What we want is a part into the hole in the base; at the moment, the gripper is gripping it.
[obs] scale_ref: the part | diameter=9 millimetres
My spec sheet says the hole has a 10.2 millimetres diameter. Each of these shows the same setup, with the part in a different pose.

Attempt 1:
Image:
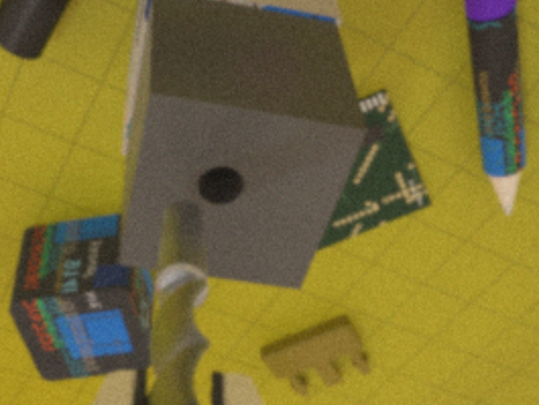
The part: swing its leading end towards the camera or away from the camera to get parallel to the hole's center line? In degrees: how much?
21° towards
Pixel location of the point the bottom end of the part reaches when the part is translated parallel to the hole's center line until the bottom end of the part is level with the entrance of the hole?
(183, 185)
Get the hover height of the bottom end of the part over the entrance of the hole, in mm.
11.7

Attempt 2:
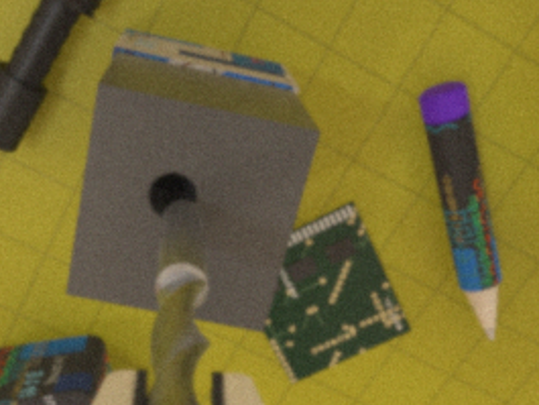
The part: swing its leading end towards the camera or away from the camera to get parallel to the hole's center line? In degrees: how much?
0°
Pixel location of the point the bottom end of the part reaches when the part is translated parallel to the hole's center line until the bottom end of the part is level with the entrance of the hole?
(183, 214)
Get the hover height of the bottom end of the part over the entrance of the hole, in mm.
3.3

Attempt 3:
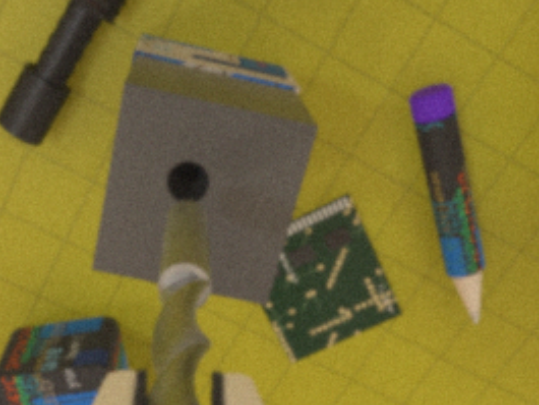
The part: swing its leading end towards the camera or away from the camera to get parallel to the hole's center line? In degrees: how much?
0°
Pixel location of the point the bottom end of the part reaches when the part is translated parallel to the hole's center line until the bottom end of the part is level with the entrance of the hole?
(188, 183)
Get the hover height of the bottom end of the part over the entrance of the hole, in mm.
27.2

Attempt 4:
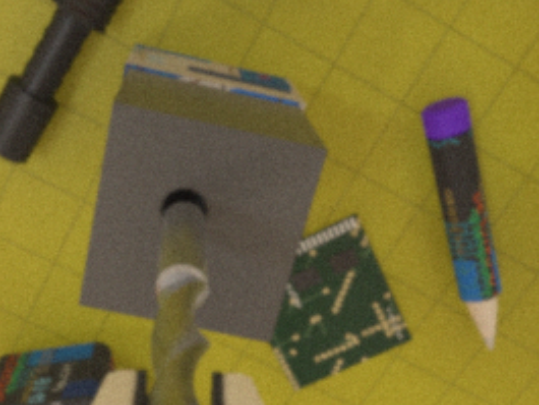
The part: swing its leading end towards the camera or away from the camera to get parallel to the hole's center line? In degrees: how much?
0°
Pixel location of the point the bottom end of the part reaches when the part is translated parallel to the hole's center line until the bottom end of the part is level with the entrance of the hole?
(184, 211)
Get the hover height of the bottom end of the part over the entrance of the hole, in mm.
6.9

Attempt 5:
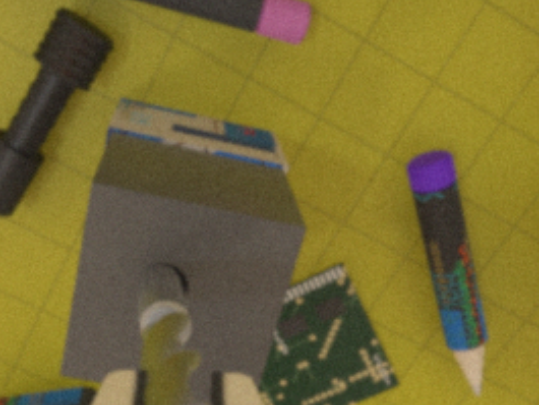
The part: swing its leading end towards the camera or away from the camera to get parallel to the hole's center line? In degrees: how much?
12° towards
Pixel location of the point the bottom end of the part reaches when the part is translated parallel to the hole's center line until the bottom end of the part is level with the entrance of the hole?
(159, 281)
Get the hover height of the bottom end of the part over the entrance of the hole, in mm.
1.4

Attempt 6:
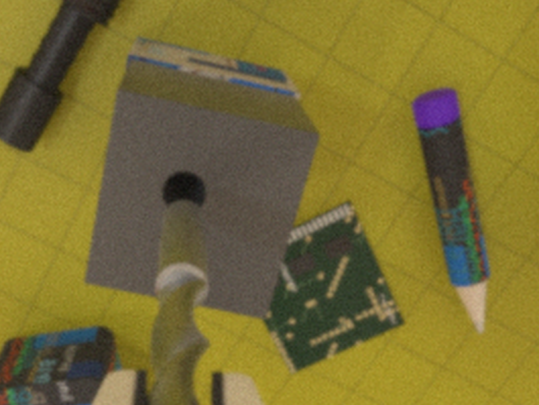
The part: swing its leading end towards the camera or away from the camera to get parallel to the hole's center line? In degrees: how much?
0°
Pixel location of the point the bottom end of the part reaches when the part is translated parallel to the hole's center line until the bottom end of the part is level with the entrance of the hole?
(184, 194)
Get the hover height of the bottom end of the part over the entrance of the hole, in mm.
18.5

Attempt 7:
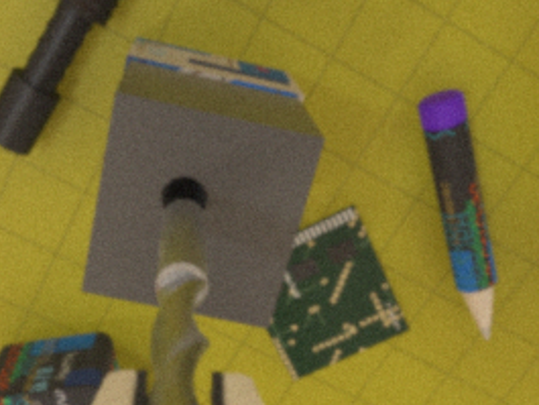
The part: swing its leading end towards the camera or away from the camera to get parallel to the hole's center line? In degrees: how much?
0°
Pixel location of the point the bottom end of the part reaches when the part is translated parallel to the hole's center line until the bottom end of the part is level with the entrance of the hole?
(183, 201)
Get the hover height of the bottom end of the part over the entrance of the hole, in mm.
11.9

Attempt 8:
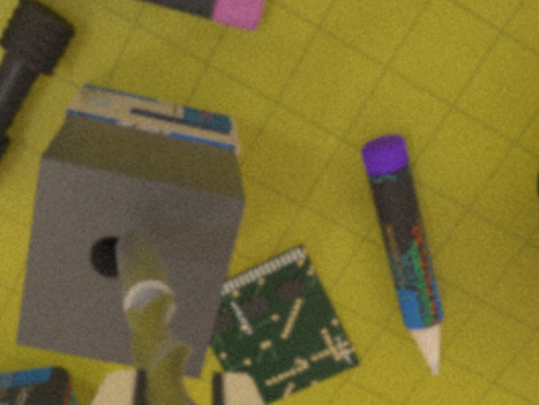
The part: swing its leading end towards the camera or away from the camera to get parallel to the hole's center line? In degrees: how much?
7° towards
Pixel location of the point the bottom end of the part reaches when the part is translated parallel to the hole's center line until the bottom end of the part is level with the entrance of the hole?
(139, 231)
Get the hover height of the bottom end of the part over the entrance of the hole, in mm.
11.6
